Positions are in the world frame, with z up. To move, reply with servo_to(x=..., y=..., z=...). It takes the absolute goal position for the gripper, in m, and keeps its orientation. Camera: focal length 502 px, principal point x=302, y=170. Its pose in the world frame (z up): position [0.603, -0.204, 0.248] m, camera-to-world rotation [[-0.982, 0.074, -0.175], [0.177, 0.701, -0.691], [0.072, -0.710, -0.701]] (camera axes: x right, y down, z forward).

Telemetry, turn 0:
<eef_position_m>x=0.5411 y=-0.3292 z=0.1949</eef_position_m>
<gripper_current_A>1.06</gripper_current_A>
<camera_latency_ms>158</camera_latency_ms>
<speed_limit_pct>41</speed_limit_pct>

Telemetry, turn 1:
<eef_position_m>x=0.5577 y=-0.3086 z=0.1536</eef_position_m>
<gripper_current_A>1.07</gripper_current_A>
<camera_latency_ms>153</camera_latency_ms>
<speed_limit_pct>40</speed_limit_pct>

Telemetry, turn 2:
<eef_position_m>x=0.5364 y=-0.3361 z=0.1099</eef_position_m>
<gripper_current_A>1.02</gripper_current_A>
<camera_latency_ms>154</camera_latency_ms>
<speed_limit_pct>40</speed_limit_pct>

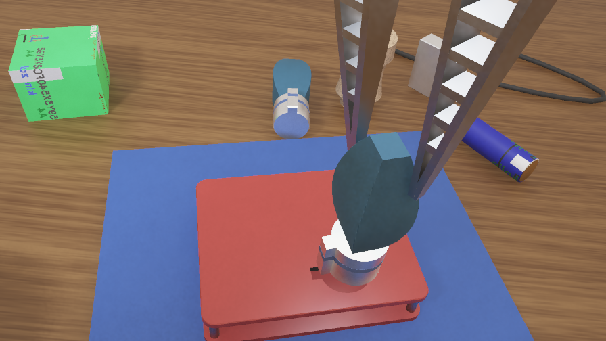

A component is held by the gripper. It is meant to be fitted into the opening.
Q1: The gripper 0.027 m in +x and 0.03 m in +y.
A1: servo_to(x=0.5634, y=-0.3061, z=0.1099)
